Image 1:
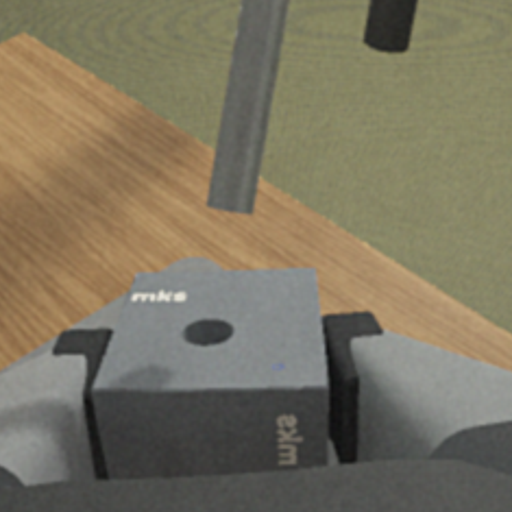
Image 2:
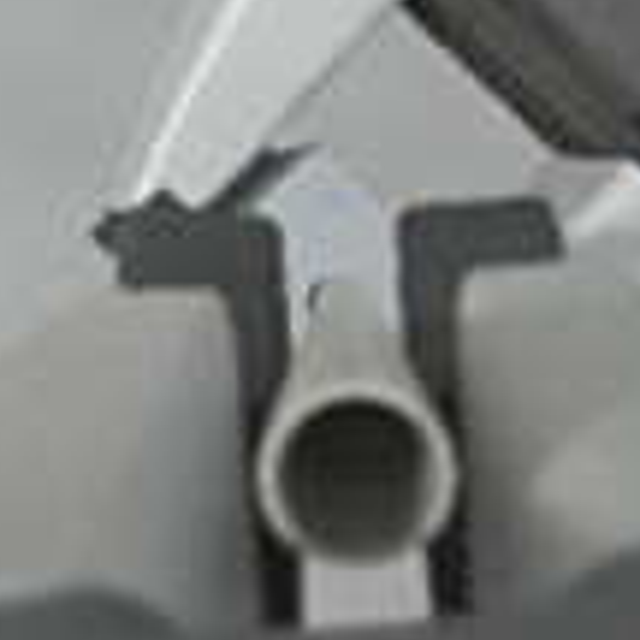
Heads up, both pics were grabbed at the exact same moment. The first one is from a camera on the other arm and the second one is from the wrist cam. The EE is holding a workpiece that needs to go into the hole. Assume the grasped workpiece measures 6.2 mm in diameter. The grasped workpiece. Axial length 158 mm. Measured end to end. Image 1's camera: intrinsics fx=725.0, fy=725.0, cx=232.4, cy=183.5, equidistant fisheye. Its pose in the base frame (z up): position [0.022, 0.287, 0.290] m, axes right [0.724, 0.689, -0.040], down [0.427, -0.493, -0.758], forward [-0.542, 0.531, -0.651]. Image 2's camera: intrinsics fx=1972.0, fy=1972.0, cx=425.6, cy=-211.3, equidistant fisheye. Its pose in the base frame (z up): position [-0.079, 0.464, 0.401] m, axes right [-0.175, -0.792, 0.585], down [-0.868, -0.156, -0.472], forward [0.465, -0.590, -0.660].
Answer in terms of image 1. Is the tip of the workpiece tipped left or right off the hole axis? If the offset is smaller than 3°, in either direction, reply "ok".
Left
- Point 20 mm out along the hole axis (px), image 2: (397, 304)
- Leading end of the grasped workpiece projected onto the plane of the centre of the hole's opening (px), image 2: (295, 301)
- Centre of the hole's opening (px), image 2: (334, 305)
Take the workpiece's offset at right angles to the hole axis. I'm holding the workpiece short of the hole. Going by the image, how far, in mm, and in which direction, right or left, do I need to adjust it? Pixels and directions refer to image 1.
4.0 mm, left
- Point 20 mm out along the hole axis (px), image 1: (195, 191)
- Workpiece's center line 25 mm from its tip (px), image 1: (262, 18)
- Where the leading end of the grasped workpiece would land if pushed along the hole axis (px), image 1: (236, 319)
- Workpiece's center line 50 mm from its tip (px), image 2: (345, 321)
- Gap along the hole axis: 0.0162 m
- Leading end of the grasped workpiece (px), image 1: (229, 209)
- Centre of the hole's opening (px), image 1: (207, 332)
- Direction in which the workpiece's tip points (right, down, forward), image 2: [-0.04, 0.22, 0.97]
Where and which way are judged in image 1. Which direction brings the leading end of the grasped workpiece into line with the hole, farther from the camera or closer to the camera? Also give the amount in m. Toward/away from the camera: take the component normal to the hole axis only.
Closer, 0.0029 m
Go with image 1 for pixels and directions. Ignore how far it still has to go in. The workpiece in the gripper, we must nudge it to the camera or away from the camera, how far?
To the camera, 2.9 mm.
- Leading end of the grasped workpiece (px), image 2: (343, 300)
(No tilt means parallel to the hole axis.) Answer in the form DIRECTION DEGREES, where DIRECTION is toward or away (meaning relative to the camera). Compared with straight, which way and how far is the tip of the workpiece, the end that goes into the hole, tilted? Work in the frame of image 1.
toward 16
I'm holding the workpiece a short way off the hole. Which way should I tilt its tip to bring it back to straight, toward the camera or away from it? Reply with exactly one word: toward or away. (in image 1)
away
